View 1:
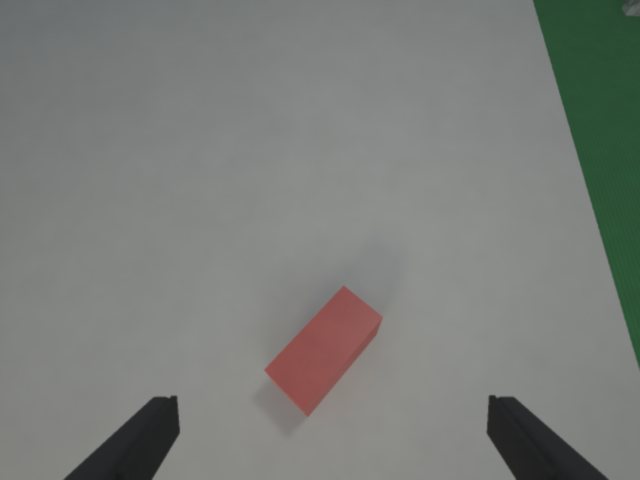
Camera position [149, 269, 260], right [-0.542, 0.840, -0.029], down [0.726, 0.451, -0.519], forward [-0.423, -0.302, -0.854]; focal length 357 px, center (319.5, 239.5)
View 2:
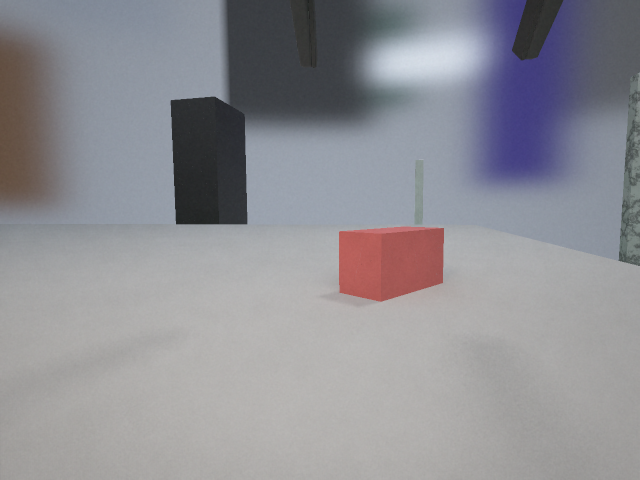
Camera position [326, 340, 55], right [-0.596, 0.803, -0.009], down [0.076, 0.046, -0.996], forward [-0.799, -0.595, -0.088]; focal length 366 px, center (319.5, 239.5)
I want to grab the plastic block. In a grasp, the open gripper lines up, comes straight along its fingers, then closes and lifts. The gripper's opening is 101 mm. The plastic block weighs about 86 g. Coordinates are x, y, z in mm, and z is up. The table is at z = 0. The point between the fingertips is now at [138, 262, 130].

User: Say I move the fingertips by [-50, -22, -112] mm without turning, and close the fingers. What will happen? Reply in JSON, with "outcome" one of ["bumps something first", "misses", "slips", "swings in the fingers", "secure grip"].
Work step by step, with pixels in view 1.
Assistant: Open fingertips: [268, 342] and [418, 341]
Their height above the table: 18 mm
Way in: clear.
The fingers overlap it by 33 mm from their tips.
Width at the pads: 61 mm
Once gripped, the pads press on it head-on.
Weight: about 86 g
Center of mass: [325, 350]
The pads can hold that.
Answer: {"outcome": "secure grip"}

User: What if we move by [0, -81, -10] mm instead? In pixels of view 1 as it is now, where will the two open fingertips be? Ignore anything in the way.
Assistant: [51, 303] and [288, 301]

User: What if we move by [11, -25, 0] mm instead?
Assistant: [103, 398] and [401, 398]
